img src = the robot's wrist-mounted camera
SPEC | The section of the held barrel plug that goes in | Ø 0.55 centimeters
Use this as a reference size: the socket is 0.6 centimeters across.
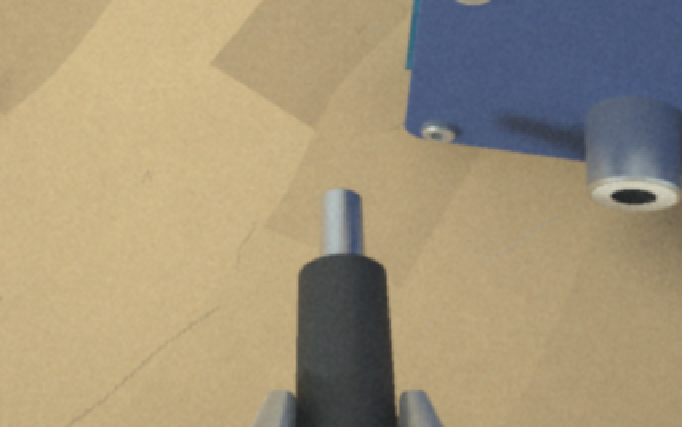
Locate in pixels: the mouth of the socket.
(633, 196)
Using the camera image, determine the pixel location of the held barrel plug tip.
(340, 196)
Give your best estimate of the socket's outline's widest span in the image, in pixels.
48 px
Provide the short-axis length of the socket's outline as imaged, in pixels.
16 px
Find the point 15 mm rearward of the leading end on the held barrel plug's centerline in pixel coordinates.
(343, 310)
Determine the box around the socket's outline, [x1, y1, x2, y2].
[610, 188, 657, 204]
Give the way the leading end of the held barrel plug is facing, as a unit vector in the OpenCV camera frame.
[-0.03, -0.69, 0.72]
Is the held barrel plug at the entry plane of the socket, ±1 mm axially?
No
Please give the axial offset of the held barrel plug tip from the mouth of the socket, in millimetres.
8.6 mm
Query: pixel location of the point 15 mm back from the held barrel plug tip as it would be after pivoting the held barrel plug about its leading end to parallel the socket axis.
(319, 321)
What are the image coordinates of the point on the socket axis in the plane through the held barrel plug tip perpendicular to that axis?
(636, 260)
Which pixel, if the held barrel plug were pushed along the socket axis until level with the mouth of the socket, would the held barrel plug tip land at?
(351, 133)
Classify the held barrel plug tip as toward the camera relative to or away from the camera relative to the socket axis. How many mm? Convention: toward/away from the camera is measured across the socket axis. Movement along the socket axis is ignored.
Toward, 12.6 mm
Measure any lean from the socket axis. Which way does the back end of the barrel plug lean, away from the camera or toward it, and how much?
Toward the camera, 14 degrees.
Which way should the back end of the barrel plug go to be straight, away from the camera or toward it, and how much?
Away from the camera, 14 degrees.
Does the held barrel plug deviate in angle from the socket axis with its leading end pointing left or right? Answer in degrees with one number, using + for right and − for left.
-12
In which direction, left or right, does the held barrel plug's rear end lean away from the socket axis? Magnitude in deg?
Right, 12 degrees
